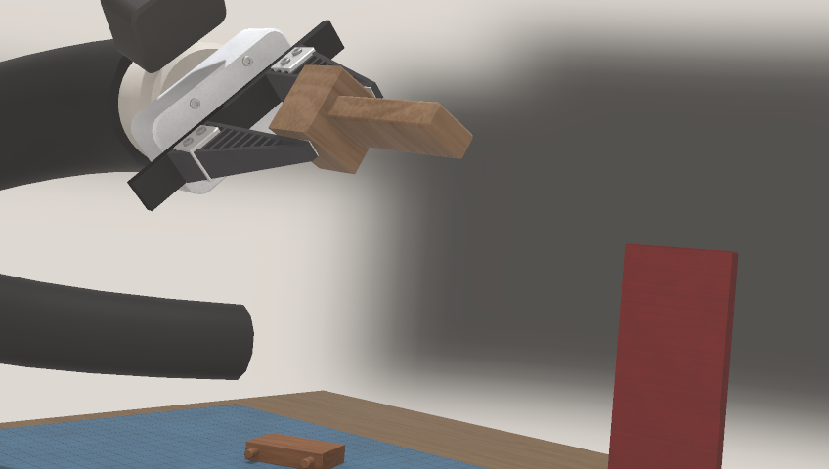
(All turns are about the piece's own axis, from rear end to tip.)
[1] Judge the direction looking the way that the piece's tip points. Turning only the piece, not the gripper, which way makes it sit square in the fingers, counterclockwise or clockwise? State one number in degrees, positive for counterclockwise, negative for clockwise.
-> 20
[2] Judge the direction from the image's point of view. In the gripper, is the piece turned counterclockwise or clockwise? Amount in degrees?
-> Counterclockwise, 20°
